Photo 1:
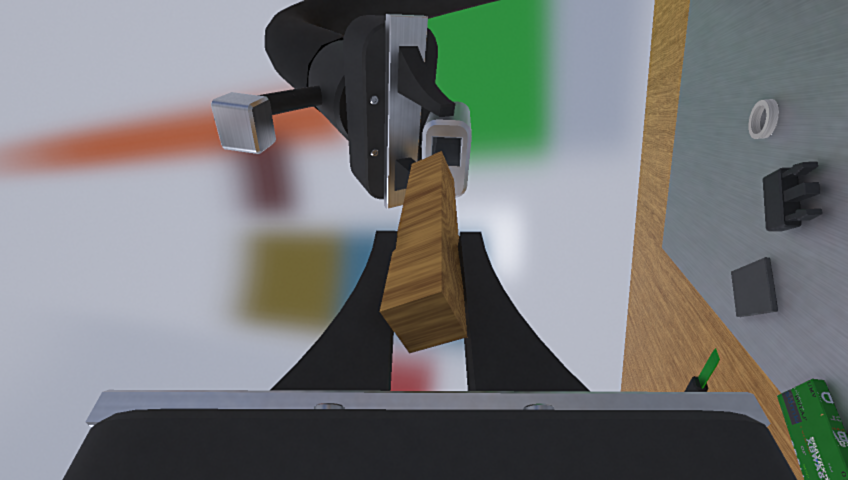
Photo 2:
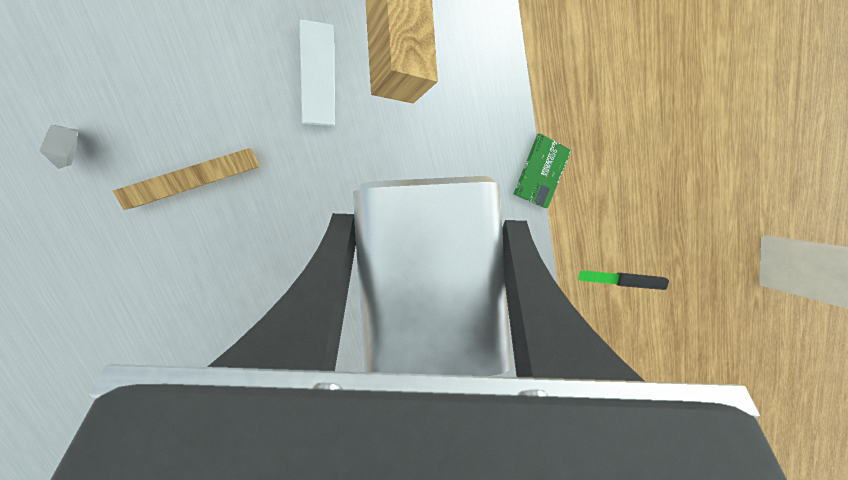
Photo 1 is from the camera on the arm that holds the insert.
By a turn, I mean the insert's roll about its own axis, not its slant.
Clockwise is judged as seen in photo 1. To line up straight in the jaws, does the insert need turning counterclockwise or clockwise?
Clockwise

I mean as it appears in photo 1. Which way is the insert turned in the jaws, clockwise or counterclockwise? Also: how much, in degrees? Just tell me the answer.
26 deg counterclockwise

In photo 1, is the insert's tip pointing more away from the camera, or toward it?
Away

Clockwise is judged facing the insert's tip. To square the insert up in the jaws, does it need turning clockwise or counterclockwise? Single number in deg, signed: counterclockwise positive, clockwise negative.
26
